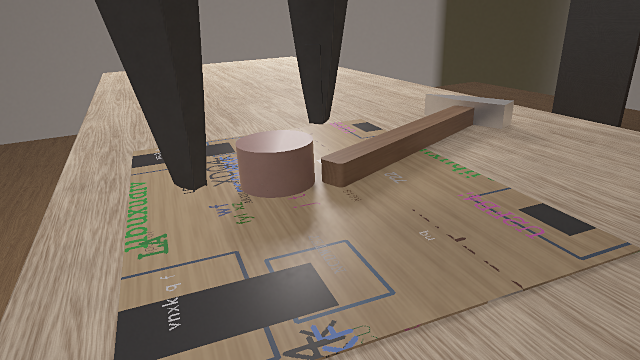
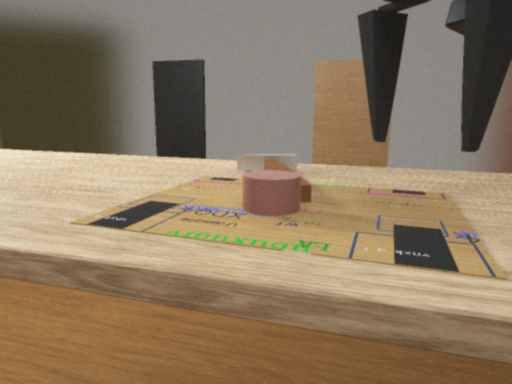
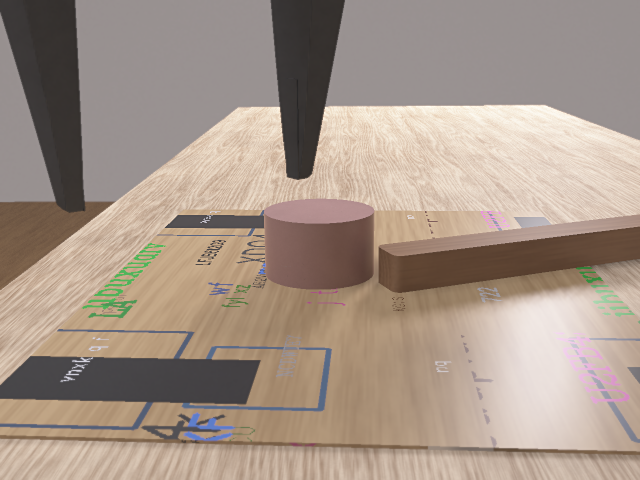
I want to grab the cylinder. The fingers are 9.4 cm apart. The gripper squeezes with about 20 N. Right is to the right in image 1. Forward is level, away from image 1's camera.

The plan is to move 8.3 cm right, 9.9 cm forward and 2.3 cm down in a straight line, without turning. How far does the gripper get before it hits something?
All the way
